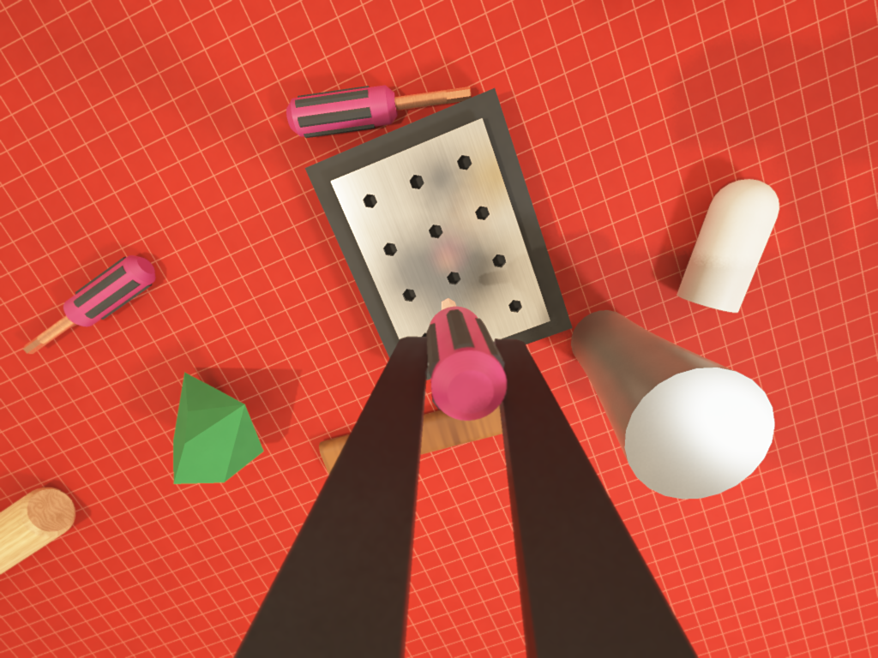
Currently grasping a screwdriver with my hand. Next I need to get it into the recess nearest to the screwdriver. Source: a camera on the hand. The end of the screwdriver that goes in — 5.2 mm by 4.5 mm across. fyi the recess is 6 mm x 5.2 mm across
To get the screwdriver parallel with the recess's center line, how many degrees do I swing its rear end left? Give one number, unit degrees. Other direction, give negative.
+2
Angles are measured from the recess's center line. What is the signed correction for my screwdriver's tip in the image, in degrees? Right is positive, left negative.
2°
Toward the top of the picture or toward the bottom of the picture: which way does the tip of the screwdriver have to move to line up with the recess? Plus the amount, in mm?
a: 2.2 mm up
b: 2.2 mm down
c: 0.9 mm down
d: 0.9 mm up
a
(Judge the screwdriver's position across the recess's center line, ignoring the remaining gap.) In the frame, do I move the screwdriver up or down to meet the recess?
up
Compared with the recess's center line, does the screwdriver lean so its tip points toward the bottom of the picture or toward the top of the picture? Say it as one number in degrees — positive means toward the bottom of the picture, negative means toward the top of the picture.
+1
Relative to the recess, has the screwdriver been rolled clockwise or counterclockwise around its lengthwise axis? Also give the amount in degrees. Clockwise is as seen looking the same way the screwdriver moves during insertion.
22° clockwise
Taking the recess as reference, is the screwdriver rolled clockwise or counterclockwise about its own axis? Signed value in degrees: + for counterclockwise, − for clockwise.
-22
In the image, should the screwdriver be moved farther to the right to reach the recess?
Yes
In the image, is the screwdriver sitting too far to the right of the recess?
No
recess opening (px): [453, 278]
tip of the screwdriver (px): [448, 305]
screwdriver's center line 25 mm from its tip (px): [452, 324]
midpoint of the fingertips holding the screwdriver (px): [461, 344]
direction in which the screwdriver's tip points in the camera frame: [-0.04, -0.27, 0.96]
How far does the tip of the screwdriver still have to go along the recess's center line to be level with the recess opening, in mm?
Can't tell exactly when looking along the axis: roughly 32 to 53 mm. A look from the side would settle it.
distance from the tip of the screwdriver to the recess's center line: 3.6 mm
